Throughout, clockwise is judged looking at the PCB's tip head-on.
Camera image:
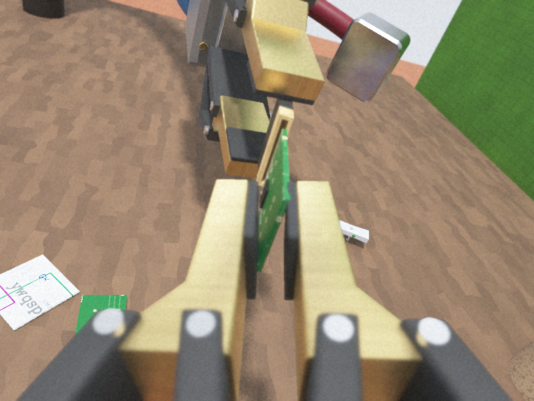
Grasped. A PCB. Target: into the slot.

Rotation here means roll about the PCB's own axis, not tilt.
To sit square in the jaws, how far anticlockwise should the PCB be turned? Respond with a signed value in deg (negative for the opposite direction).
-16
